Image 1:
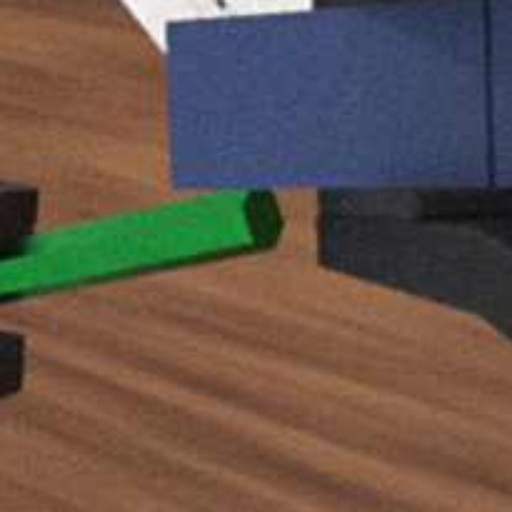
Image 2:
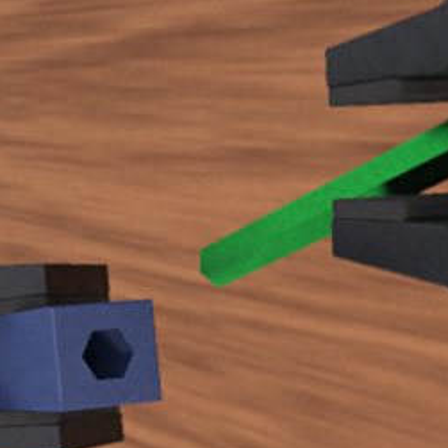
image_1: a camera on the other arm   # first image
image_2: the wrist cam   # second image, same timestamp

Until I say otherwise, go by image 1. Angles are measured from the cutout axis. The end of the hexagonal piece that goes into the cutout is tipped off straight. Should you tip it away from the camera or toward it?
away
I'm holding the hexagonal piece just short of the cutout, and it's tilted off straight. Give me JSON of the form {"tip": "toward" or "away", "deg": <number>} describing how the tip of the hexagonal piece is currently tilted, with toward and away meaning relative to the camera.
{"tip": "toward", "deg": 9}
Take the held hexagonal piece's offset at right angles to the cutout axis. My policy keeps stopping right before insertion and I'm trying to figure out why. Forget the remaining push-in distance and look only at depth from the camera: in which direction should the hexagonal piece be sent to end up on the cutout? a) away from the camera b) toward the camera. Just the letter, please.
b
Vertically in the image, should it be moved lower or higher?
Higher
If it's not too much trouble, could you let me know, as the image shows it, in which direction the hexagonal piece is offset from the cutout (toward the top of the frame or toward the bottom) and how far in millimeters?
Toward the bottom of the frame, 12 mm
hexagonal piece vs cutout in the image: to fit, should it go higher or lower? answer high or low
high
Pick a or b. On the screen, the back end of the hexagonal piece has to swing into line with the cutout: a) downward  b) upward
b
